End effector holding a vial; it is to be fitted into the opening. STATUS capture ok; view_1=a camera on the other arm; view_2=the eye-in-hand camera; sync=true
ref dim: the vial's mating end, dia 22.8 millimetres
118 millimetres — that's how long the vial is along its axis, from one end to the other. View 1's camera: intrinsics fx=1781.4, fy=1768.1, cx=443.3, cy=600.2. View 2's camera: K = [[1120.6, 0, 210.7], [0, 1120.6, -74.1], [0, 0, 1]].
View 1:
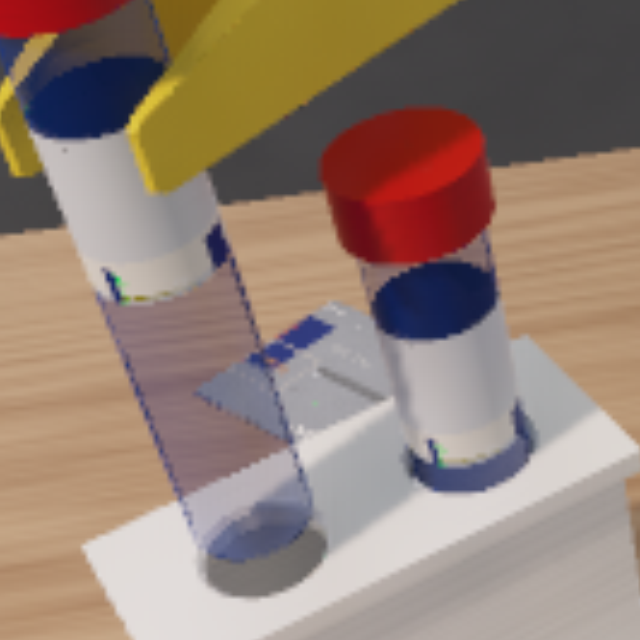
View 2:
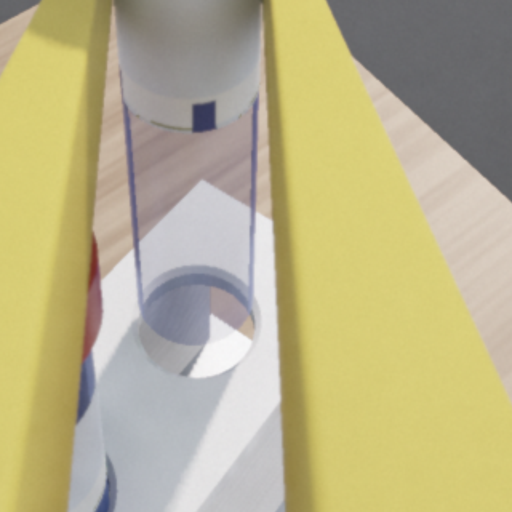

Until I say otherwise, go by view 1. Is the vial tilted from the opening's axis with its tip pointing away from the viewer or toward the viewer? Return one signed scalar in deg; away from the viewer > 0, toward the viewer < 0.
0.3

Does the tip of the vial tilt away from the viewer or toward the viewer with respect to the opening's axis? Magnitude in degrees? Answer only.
Away, 0.3 degrees

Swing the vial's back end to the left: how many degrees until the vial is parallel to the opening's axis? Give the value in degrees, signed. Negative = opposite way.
0.3
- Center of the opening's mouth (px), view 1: [263, 547]
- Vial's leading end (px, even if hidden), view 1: [253, 519]
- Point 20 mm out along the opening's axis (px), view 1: [234, 469]
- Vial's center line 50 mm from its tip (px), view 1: [175, 302]
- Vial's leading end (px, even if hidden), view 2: [195, 296]
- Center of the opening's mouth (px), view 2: [196, 319]
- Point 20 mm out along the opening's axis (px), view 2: [195, 257]
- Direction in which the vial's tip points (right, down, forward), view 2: [0.01, 0.80, 0.60]
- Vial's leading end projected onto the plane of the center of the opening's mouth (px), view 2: [195, 319]
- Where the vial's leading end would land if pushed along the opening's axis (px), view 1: [264, 548]
